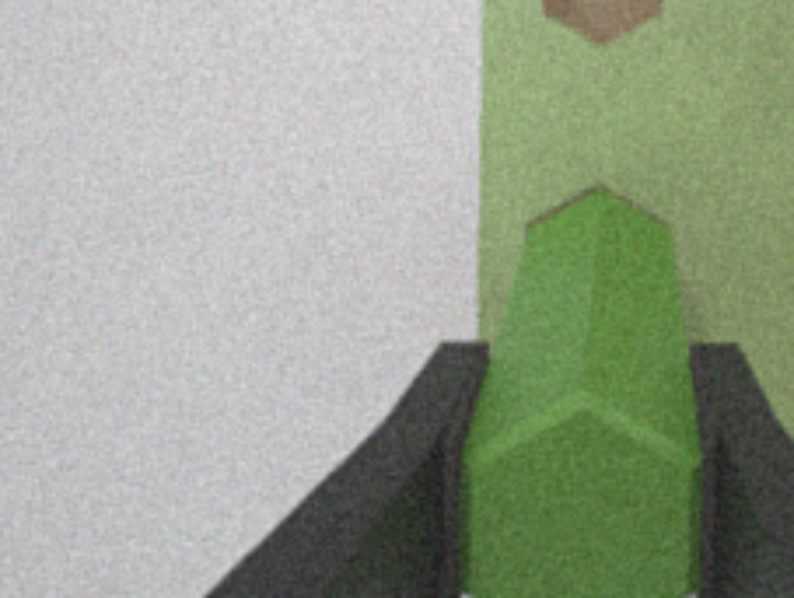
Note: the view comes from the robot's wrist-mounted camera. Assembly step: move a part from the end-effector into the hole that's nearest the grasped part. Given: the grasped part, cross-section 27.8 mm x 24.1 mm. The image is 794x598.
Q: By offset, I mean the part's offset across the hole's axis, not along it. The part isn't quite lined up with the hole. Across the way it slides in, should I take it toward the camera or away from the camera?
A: away

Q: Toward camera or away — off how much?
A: 3.6 mm toward the camera.

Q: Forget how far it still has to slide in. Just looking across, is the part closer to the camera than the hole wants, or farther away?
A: closer
